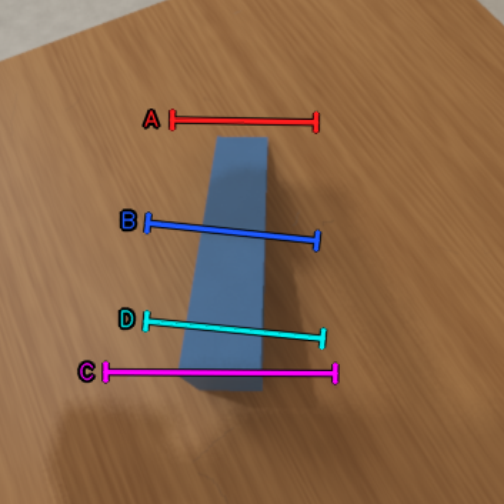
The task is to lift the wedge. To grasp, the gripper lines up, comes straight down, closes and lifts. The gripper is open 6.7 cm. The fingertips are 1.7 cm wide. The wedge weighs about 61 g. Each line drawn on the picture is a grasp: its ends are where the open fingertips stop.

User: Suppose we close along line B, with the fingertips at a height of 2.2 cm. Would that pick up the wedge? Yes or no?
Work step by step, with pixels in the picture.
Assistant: Open fingertips: [147, 223] and [316, 240]
Way in: clear.
The fingers overlap it by 0.6 cm from their tips.
Width at the pads: 2.5 cm
Once gripped, the pads press on it about 10° from head-on.
Weight: about 61 g
Center of mass: [233, 276], 1.5 cm horizontally from the middle of where it's gripped
The pads can hold that.
Answer: Yes
